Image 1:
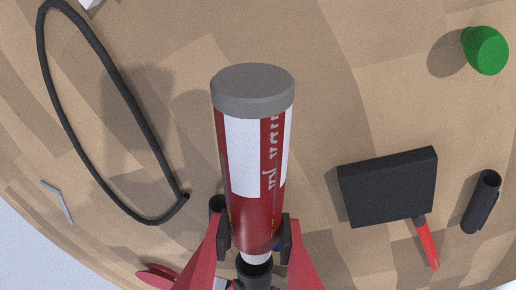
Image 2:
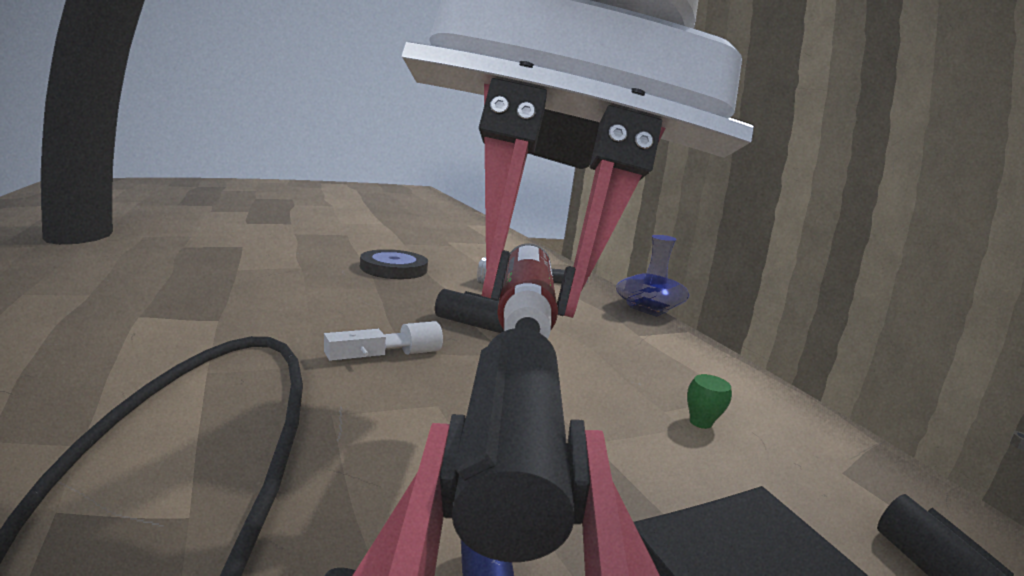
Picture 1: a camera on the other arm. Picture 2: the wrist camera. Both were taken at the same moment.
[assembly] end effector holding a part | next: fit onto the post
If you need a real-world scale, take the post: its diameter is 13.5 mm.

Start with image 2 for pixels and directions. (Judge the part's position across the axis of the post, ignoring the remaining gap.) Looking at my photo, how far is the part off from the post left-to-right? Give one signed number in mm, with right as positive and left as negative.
-1.5 mm
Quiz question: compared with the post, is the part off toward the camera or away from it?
Away from it
